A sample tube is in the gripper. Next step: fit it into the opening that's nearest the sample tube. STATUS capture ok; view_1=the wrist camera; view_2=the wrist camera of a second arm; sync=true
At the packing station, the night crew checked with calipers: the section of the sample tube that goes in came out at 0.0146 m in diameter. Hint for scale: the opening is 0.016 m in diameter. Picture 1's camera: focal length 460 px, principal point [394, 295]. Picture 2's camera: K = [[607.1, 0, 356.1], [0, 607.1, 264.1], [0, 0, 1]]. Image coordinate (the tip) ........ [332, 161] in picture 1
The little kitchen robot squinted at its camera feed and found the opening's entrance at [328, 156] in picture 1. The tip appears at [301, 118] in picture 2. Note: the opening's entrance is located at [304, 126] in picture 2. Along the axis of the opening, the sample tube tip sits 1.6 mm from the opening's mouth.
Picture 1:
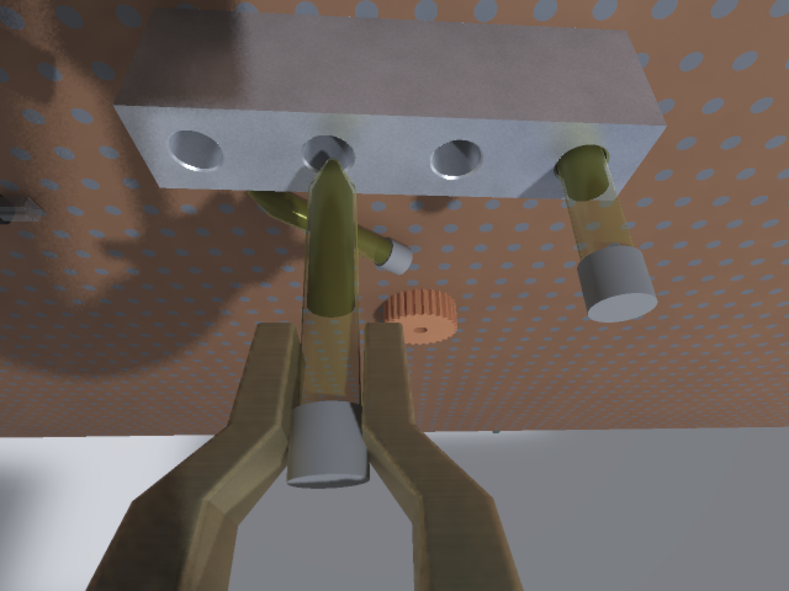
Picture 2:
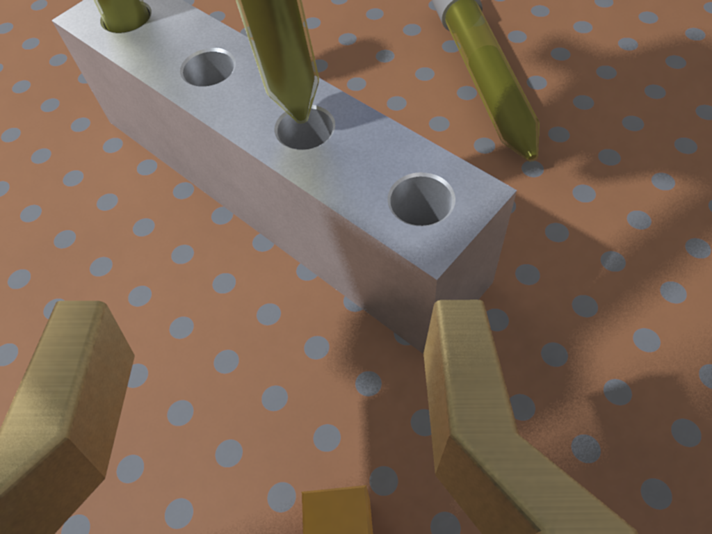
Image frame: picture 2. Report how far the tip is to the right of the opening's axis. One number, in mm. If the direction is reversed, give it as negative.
0
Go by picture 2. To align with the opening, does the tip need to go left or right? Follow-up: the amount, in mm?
0 mm
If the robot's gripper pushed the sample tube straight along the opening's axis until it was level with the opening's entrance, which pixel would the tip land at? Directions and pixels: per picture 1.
[333, 158]
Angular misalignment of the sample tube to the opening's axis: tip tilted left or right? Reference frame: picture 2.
Right
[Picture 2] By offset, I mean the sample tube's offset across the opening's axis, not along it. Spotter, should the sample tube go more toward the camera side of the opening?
Yes
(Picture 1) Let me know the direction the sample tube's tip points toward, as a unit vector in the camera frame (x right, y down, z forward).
[-0.06, -0.86, 0.51]
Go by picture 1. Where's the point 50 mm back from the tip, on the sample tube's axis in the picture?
[331, 295]
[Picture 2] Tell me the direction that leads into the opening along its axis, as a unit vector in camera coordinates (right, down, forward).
[0.06, 0.52, 0.85]
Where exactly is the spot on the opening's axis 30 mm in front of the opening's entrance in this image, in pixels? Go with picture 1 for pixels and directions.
[322, 232]
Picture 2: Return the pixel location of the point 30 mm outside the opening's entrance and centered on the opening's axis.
[287, 38]
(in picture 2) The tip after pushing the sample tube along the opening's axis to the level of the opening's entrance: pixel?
[302, 122]
